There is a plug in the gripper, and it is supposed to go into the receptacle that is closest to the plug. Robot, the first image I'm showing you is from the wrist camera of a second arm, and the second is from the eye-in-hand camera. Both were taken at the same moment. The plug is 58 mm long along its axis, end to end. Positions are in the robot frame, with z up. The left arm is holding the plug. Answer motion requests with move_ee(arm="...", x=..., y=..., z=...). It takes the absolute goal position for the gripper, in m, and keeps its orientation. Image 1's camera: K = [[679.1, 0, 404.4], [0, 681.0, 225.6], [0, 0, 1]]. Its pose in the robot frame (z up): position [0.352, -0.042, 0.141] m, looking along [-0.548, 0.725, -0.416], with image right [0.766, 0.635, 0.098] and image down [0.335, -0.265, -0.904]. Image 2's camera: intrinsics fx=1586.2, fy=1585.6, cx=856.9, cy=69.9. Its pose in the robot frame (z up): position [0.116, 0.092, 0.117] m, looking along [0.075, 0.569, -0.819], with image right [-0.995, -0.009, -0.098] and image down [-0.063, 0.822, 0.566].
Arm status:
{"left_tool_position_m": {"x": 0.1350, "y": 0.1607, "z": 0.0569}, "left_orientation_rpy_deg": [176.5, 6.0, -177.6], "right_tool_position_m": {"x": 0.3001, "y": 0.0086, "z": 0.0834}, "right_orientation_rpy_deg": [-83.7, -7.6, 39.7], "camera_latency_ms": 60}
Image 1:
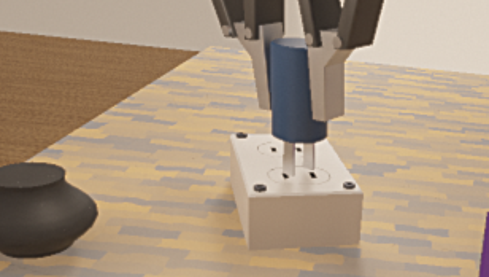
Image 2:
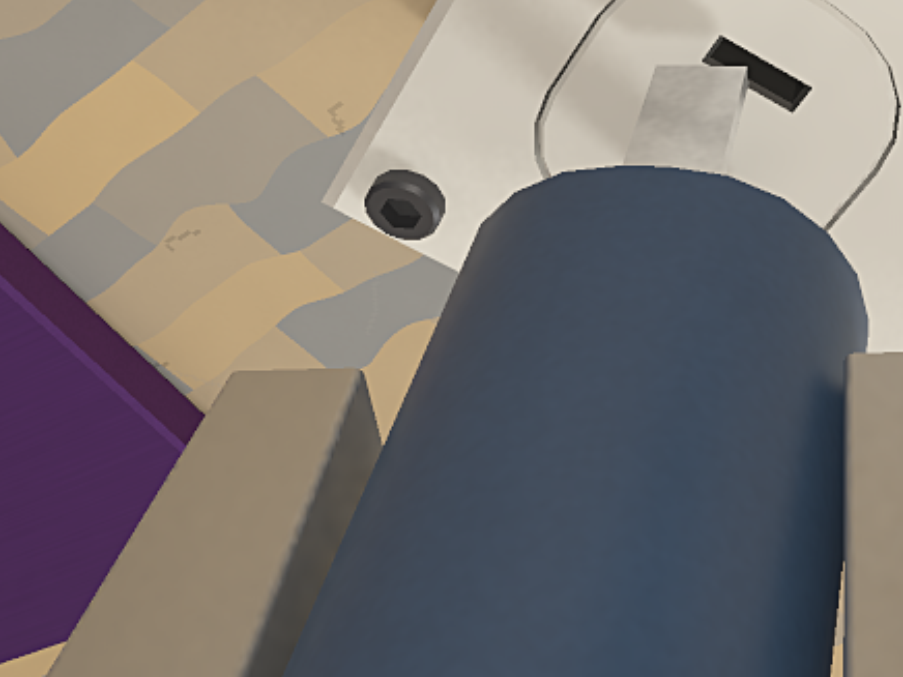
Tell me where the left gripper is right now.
{"x": 0.1350, "y": 0.1607, "z": 0.0569}
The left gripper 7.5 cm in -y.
move_ee(arm="left", x=0.1350, y=0.0857, z=0.0569)
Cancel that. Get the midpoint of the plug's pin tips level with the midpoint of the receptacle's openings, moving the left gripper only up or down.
move_ee(arm="left", x=0.1350, y=0.1607, z=0.0552)
